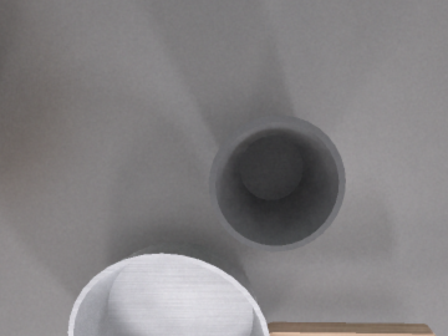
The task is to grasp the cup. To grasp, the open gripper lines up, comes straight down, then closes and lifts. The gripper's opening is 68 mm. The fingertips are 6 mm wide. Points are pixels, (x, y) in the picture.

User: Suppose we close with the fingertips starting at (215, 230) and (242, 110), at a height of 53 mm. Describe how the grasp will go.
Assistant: It slips out as the fingers close.
